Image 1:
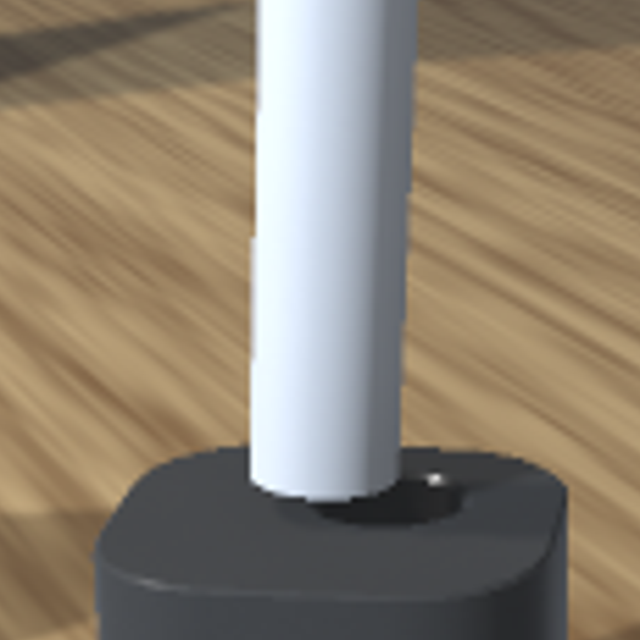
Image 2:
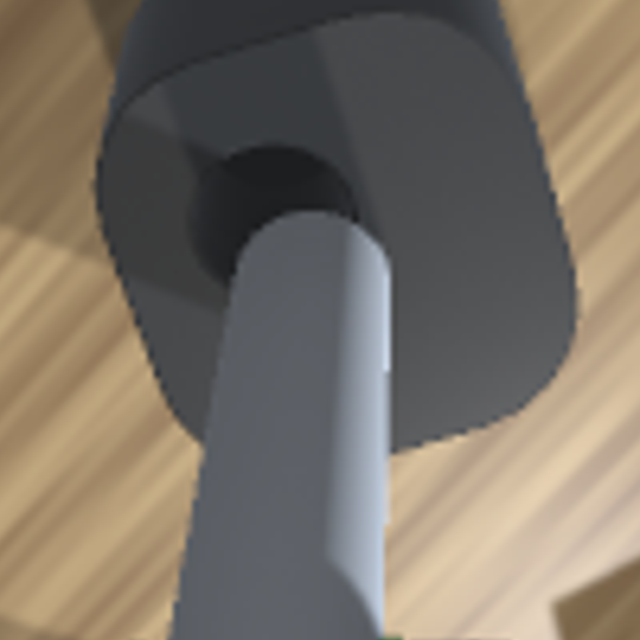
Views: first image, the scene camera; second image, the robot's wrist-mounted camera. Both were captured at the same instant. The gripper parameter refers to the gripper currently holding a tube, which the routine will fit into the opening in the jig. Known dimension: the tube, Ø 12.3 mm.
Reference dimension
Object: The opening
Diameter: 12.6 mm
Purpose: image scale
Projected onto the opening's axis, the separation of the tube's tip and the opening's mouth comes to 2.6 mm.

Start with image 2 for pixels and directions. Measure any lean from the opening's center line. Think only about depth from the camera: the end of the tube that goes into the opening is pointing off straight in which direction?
Away from the camera

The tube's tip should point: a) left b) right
a

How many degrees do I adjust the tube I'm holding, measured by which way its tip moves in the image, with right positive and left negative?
-2°

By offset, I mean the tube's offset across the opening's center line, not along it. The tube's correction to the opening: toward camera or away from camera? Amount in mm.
Toward camera, 4.4 mm.

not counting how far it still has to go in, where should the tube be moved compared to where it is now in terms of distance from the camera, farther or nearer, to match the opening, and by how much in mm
nearer, 4.4 mm

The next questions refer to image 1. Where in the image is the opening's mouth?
(389, 498)

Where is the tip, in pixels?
(323, 474)

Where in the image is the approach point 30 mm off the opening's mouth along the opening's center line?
(385, 147)

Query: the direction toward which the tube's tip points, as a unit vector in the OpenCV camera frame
[0.02, 0.91, 0.41]

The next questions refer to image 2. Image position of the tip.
(312, 285)

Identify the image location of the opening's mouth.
(271, 221)

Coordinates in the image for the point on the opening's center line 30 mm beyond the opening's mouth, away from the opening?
(267, 372)

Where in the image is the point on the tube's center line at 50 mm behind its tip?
(284, 557)

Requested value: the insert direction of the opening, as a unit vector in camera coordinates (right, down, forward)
[-0.03, -0.34, 0.94]

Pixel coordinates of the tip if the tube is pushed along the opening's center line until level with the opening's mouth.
(312, 273)

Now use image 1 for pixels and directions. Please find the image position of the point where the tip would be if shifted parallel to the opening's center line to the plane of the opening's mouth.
(324, 503)
